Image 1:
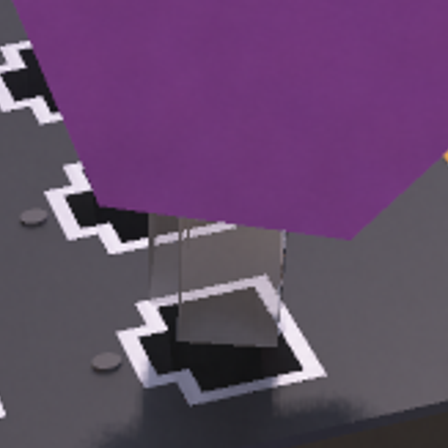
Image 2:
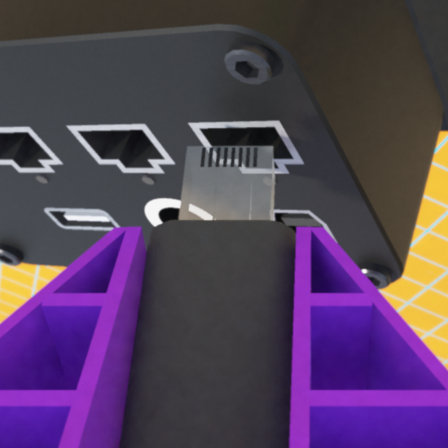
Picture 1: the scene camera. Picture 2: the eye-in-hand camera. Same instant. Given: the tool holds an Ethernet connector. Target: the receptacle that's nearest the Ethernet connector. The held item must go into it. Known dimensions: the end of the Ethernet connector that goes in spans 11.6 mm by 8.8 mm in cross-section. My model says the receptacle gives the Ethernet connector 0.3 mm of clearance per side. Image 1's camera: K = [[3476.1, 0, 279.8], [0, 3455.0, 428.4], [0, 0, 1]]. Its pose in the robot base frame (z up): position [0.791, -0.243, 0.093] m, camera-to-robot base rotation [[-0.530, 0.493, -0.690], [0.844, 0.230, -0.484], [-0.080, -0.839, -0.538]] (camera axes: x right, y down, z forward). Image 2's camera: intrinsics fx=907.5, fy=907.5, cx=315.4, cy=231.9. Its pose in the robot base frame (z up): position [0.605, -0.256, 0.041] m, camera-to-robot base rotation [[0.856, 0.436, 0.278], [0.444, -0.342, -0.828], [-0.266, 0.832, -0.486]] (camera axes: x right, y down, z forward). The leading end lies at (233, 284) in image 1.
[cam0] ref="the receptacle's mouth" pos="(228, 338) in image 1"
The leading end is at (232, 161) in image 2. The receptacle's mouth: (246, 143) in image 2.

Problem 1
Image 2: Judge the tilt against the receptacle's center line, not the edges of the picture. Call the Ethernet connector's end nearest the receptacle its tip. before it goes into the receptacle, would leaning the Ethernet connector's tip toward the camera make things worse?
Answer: no
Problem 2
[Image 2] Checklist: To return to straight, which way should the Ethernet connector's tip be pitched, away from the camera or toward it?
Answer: The tip should be pitched 11.5° toward the camera.
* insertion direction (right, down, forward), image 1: [0.08, 0.84, 0.54]
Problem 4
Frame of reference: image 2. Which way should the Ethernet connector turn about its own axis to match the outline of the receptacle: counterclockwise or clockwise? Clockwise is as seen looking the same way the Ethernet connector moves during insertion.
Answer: counterclockwise
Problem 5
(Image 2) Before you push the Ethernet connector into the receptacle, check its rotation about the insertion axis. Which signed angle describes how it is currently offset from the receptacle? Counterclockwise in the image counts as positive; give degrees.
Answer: -20.2°
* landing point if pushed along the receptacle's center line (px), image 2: (240, 139)
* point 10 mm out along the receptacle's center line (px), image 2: (224, 201)
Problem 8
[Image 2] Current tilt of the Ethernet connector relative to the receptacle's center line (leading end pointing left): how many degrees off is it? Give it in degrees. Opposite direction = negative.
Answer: 12.6
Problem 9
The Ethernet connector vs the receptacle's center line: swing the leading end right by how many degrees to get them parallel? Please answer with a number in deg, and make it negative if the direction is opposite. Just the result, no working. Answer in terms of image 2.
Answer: 12.6
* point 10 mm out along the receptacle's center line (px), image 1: (215, 210)
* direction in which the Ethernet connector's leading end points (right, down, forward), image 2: [0.00, -0.79, 0.61]
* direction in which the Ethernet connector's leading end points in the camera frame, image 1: [-0.03, 0.66, 0.75]
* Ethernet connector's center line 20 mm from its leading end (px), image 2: (223, 281)
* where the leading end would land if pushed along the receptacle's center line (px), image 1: (238, 332)
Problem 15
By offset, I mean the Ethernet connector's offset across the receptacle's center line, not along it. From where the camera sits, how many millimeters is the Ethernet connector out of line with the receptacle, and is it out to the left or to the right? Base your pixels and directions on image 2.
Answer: 1.0 mm, to the left
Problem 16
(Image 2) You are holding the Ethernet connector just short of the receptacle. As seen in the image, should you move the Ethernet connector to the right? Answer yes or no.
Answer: Yes
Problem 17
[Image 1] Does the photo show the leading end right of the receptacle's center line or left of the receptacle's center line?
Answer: right
